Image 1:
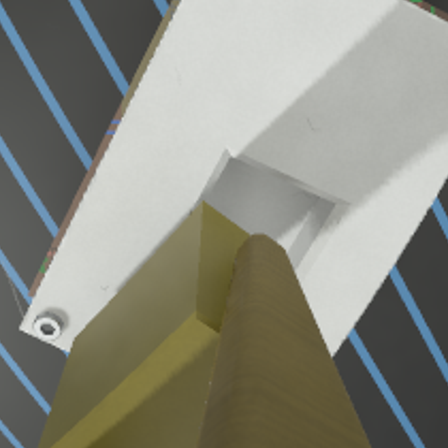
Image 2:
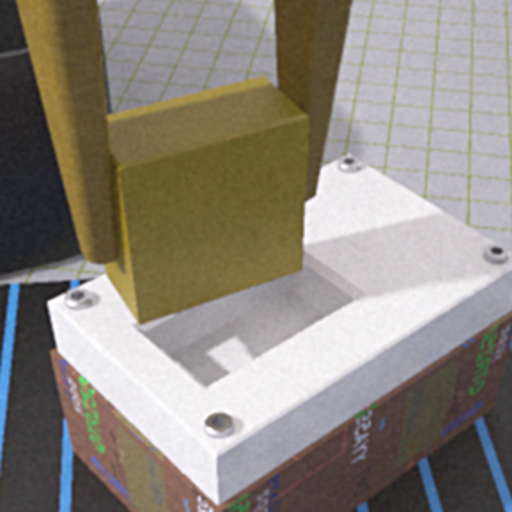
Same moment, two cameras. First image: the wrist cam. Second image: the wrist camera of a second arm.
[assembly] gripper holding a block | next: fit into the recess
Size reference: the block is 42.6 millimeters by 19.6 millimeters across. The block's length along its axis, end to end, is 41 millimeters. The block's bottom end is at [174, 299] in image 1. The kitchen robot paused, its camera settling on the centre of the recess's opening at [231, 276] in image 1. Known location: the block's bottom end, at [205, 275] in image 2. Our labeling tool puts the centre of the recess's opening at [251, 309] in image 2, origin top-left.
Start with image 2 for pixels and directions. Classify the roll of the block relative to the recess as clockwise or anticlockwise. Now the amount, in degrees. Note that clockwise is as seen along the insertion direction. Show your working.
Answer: Across its leading end, its midline runs from [125, 301] to [280, 251]
Matched to the recess, that would run from [135, 312] to [270, 242]
So it's rolled about 13° clockwise
=> 13° clockwise
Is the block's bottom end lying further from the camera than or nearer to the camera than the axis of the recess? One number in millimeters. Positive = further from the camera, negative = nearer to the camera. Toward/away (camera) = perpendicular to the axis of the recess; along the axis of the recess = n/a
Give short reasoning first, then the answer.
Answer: Image 2: leading end at [205, 275], recess at [251, 309]
Image 1: leading end at [174, 299], recess at [231, 276]
Let g be the gap along the axis, d the offset away from image 2's camera, and s the offset to the right in image 2
s ≈ -11.0 mm
In image 2 it looks 8.0 mm out along the axis: 0.76 g + 0.65 d + 0.02 s = 8.0
In image 1 it looks 4.5 mm out along the axis: 0.49 g - 0.8 d - 0.34 s = 4.5
Solving: g = 7.6 mm, d = 3.7 mm
=> 3.7
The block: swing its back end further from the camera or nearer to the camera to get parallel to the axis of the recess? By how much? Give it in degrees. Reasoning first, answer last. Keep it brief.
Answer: Leading end at [205, 275]
30 mm back along its center line: [199, 165]
If it were straight, that would be at [199, 165]
The difference has a component of 0.1 px further from the camera
At about 2.58 px/mm, that's 0.1 / 2.58 = 0.0 mm
Its back end leans asin(0.0 / 30) = 0° that way
=> 0°
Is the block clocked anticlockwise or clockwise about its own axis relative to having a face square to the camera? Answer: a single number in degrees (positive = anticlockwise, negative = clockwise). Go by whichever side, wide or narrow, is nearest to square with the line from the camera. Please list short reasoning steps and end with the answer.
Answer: Across its leading end, its midline runs from [125, 301] to [280, 251]
Square to the camera, that would run from [119, 279] to [290, 272]
So it's rolled about 24° anticlockwise
=> 24
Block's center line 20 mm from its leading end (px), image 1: [167, 354]
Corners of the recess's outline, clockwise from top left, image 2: [142, 325], [290, 247], [356, 293], [206, 381]
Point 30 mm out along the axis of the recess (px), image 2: [251, 205]
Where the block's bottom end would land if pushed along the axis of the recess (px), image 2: [206, 300]
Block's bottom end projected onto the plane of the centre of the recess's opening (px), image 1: [176, 281]
